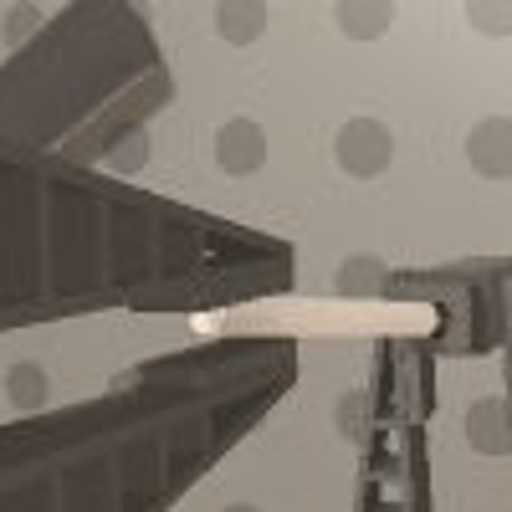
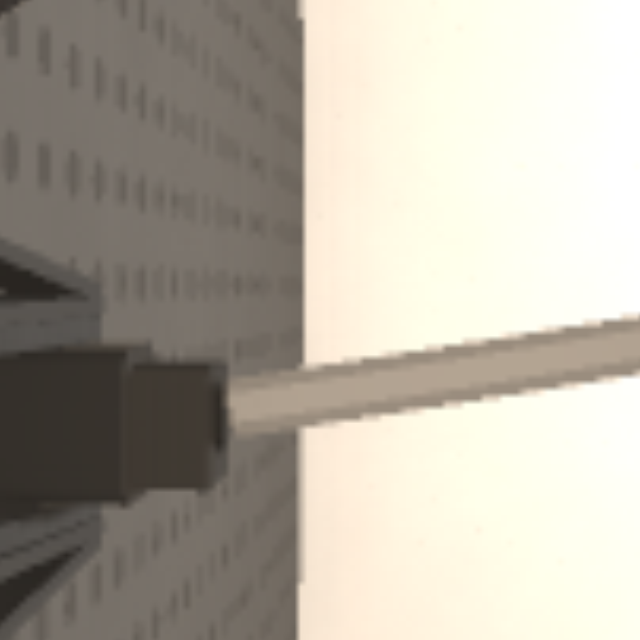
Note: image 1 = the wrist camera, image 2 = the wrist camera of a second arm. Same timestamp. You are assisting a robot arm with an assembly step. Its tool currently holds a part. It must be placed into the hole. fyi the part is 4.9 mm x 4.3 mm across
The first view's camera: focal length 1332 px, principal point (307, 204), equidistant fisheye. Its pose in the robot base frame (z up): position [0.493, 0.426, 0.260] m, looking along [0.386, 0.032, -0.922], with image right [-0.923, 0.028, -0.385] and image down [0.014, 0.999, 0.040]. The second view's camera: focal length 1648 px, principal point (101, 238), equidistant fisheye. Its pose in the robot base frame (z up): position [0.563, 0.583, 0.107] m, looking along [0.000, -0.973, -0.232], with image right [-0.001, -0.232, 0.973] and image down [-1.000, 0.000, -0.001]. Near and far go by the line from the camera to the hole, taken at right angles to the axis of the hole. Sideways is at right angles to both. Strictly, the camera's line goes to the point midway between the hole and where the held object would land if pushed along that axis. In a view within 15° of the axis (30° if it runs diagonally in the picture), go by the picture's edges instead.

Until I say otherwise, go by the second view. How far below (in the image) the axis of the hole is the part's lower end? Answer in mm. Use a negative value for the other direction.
-1.3
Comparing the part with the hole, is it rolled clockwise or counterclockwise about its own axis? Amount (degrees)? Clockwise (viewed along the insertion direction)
Can't tell exactly from this view: somewhere between 32 deg clockwise and 3 deg counterclockwise. I'd look again from closer, or from another side.
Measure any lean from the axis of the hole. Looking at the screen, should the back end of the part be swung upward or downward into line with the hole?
downward
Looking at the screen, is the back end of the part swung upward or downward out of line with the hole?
upward
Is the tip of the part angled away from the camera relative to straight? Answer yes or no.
no
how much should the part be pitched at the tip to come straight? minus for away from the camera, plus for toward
-6°
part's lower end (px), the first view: (423, 318)
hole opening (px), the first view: (434, 319)
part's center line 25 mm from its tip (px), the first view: (332, 317)
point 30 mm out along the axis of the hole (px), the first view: (358, 348)
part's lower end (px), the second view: (227, 409)
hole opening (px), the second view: (221, 424)
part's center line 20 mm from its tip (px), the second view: (465, 372)
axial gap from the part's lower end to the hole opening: 0.5 mm
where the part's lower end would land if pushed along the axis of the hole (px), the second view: (221, 408)
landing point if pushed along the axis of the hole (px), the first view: (425, 317)
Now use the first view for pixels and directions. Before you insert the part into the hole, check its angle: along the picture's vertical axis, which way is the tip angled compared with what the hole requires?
Down
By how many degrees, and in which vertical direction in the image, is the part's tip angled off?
9° down
